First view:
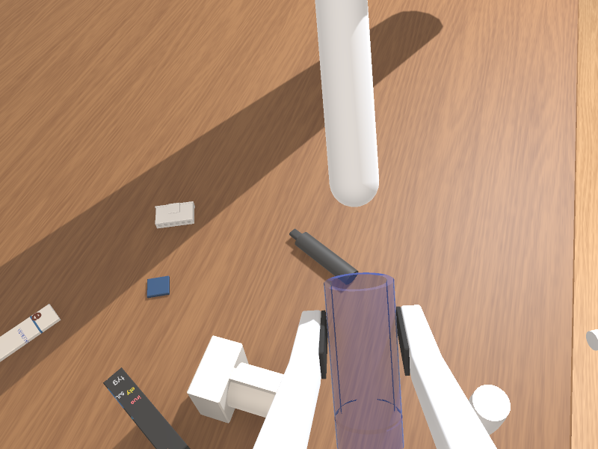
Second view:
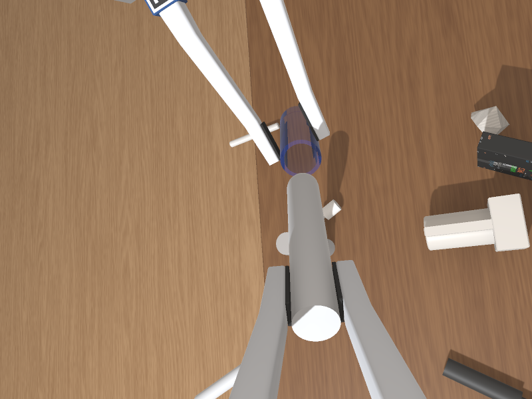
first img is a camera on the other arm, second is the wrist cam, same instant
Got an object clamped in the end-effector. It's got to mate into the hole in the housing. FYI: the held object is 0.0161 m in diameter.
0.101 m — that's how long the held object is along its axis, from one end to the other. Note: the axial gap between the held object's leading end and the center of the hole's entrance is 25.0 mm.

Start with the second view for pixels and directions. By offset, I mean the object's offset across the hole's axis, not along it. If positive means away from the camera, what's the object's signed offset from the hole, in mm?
+1.3 mm
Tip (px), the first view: (355, 206)
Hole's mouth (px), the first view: (358, 281)
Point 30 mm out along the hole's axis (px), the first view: (352, 191)
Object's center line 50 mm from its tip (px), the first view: (344, 48)
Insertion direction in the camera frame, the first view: [0.09, 0.99, 0.14]
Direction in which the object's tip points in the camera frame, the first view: [0.09, 0.99, 0.14]
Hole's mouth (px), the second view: (300, 158)
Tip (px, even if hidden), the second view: (302, 181)
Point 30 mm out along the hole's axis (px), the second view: (303, 183)
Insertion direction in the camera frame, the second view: [0.02, -0.50, 0.87]
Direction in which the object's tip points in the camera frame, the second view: [0.02, -0.50, 0.87]
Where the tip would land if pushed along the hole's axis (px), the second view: (300, 161)
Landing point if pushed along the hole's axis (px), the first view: (361, 280)
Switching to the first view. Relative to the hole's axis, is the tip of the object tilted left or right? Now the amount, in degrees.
0 deg
